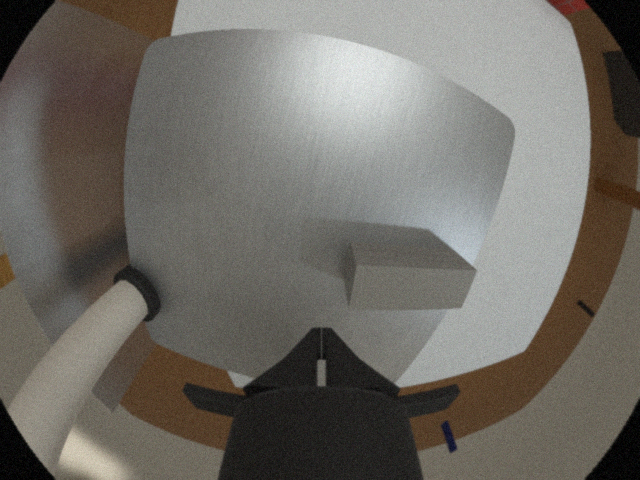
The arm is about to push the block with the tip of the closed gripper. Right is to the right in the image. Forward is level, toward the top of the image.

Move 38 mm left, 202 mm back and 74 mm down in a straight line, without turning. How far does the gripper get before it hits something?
All the way
